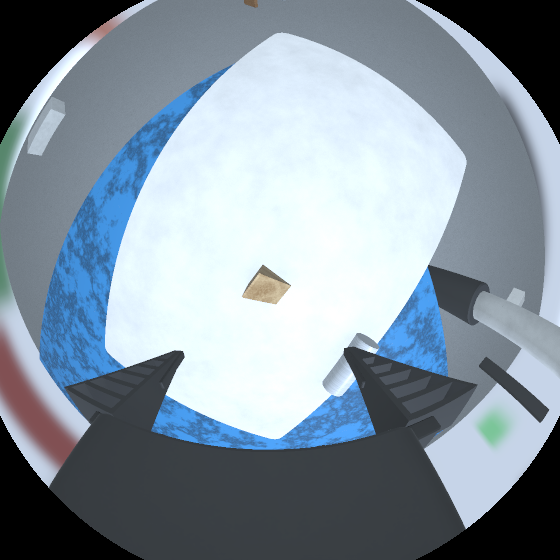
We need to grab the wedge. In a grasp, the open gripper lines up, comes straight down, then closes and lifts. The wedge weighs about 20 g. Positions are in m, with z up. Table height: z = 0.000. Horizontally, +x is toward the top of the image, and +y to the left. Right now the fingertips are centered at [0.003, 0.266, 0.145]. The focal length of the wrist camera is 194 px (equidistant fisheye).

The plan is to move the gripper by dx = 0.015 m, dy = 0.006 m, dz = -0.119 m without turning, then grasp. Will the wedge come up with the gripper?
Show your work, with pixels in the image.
Open fingertips: [224, 277] and [303, 274]
Their height above the table: 0.026 m
Way in: clear.
The fingers overlap it by 0.023 m from their tips.
They meet a corner or a slope.
That's too steep for friction to hold.
Answer: No

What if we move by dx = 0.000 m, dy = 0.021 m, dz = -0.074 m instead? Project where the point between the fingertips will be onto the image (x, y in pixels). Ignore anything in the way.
[242, 304]

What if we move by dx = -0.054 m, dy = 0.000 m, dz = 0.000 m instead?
[265, 418]

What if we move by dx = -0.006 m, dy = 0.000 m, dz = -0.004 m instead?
[261, 360]

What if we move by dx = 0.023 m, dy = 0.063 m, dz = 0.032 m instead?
[104, 338]

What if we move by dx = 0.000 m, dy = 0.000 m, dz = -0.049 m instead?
[265, 316]

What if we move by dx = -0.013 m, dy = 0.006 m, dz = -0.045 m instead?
[257, 335]

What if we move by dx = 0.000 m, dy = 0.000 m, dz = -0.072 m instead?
[266, 305]

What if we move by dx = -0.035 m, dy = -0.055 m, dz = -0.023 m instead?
[342, 372]
